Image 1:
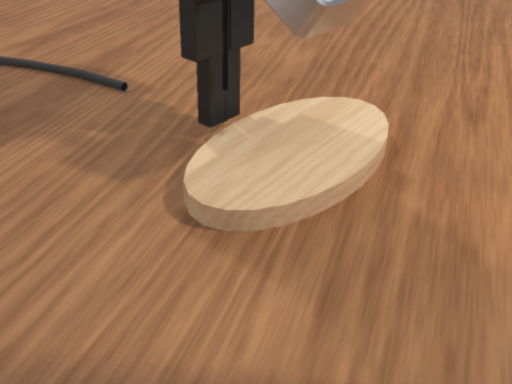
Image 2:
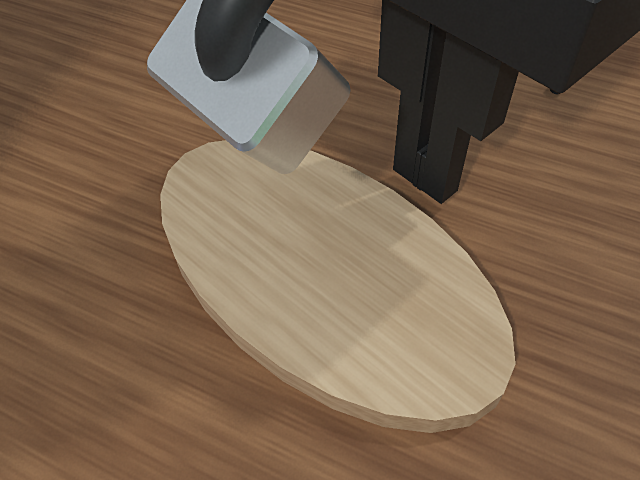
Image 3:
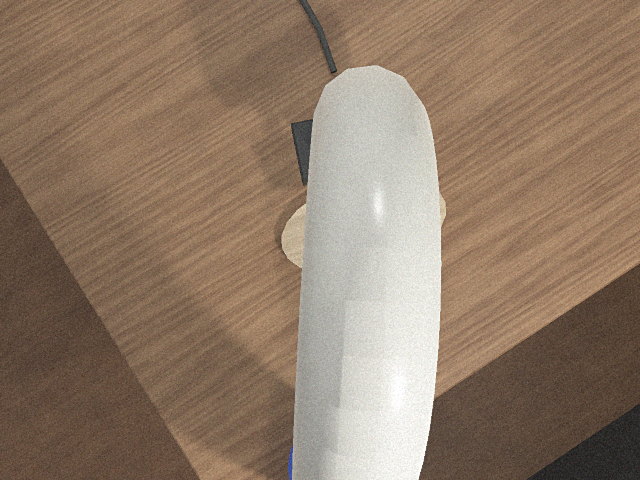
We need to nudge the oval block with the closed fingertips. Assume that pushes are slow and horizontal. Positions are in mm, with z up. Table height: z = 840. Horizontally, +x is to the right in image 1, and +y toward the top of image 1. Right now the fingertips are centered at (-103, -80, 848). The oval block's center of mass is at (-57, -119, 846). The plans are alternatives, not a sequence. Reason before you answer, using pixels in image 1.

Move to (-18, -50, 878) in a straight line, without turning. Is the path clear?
Path of the gripper's tip: (219, 119) to (351, 62)
Height above the table: 8 mm to 38 mm
Nothing is in the way.
Answer: Yes

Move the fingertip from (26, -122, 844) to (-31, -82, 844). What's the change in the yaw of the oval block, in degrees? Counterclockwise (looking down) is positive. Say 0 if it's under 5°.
Center of mass: (294, 152)
Path: (437, 161) to (332, 129)
Looking along the push, its line passes 46 mm right of the center of mass.
Pushing on the right turns it counterclockwise.
Answer: 26

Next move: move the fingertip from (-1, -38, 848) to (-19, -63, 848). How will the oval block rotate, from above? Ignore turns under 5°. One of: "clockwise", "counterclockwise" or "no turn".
Center of mass: (294, 152)
Path: (368, 97) to (347, 111)
Looking along the push, its line passes 2 mm right of the center of mass.
That leaves almost no lever to turn it.
Answer: no turn

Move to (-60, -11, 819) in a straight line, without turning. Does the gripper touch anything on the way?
Path of the gripper's tip: (219, 119) to (280, 118)
Height above the table: 8 mm to -21 mm
After 24 mm, a finger hits the table at (242, 122).
Answer: Yes

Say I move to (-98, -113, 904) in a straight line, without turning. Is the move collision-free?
Path of the gripper's tip: (219, 119) to (225, 51)
Height above the table: 8 mm to 64 mm
Nothing is in the way.
Answer: Yes.

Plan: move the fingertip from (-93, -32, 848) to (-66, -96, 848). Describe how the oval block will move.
Center of mass: (294, 152)
Path: (236, 92) to (279, 132)
Looking along the push, its line passes 1 mm left of the center of mass.
That leaves almost no lever to turn it.
Answer: It slides along with almost no turn.

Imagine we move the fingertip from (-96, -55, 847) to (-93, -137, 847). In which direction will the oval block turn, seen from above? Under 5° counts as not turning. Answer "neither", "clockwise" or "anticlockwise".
Center of mass: (294, 152)
Path: (232, 106) to (232, 164)
Looking along the push, its line passes 36 mm right of the center of mass.
Pushing on the right turns it counterclockwise.
Answer: anticlockwise

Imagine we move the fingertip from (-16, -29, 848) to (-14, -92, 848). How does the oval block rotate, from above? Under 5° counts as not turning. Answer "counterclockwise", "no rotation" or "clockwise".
Center of mass: (294, 152)
Path: (346, 92) to (362, 131)
Looking along the push, its line passes 44 mm left of the center of mass.
Pushing on the left turns it clockwise.
Answer: clockwise
